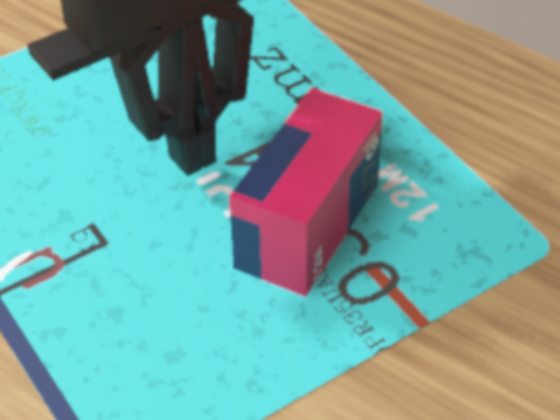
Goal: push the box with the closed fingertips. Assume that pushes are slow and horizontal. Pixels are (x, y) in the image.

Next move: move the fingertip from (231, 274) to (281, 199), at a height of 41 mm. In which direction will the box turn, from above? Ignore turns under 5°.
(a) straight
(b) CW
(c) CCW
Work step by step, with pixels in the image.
In the image, it goes mostly up.
The center of mass is at (308, 189). Projected to the push's height, it's at (308, 159).
The push's line passes through the center of mass.
Pushing up, through the center of mass, slides it with almost no turn.
Answer: a
